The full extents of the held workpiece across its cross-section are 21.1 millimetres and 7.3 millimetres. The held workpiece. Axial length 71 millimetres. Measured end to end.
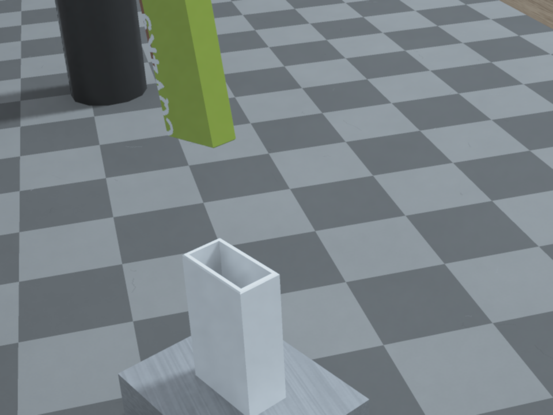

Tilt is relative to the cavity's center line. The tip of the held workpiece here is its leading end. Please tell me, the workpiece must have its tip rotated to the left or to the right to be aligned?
To the left.
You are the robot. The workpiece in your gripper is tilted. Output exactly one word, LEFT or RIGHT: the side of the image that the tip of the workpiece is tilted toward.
RIGHT
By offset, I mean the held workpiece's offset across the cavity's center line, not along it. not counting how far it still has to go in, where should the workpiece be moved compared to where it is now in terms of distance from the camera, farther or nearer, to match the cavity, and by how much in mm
farther, 3.2 mm
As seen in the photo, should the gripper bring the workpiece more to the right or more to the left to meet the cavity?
It should bring it more to the right.
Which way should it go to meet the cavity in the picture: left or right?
Right
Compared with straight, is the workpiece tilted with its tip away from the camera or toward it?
It's tilted with its tip toward the camera.
